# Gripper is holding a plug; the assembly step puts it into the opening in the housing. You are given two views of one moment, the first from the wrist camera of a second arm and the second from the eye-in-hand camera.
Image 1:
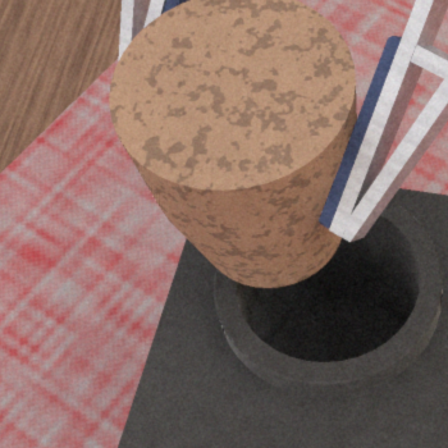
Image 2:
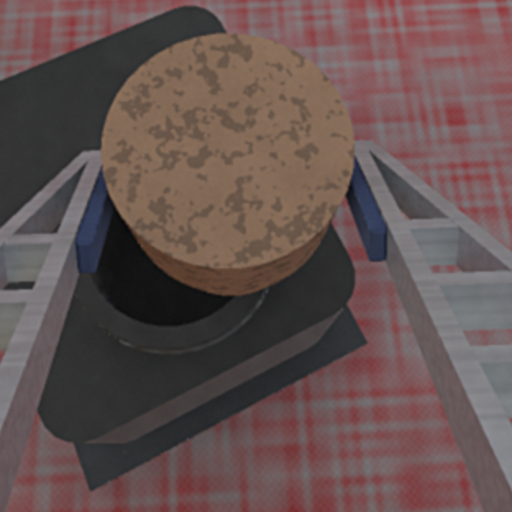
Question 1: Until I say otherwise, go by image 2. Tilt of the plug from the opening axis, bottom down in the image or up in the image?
down
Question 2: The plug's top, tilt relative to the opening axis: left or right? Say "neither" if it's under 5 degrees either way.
neither
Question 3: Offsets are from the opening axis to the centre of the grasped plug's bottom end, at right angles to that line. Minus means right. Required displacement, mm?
11.8 mm
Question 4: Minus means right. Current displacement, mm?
-11.8 mm
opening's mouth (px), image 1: (327, 278)
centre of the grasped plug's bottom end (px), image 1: (272, 223)
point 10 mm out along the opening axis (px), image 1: (323, 250)
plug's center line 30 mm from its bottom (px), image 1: (242, 121)
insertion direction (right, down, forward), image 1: [0.01, 0.44, 0.90]
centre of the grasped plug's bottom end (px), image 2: (231, 223)
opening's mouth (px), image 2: (170, 234)
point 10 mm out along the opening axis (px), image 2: (166, 221)
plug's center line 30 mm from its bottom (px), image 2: (228, 163)
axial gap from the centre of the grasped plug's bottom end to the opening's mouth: 7.9 mm
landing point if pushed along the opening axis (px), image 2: (232, 233)
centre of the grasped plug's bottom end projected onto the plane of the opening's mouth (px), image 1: (277, 246)
